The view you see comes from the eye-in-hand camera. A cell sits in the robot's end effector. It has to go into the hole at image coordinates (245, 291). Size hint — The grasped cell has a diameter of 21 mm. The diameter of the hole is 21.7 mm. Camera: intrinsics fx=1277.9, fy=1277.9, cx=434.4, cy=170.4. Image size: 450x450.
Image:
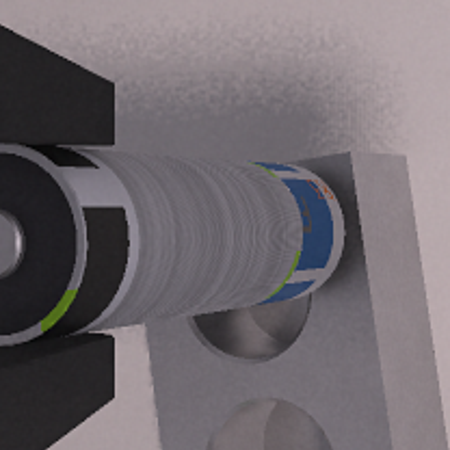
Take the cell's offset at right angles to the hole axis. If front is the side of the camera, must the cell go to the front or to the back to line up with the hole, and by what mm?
To the back, 9.9 mm.

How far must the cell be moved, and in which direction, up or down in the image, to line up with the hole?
8.6 mm down
